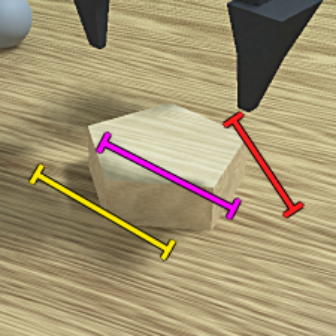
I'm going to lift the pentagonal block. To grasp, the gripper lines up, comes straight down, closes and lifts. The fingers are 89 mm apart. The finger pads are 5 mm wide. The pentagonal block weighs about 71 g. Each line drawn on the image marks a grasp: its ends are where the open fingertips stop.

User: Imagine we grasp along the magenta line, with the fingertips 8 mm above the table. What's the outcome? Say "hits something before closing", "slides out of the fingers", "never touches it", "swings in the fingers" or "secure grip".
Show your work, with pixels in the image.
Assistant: Open fingertips: (103, 142) and (233, 208)
Way in: clear.
The fingers overlap it by 18 mm from their tips.
Width at the pads: 77 mm
Once gripped, the pads press on it about 20° from head-on.
Weight: about 71 g
Center of mass: (164, 165), 1 mm horizontally from the middle of where it's gripped
The pads can hold that.
Answer: secure grip
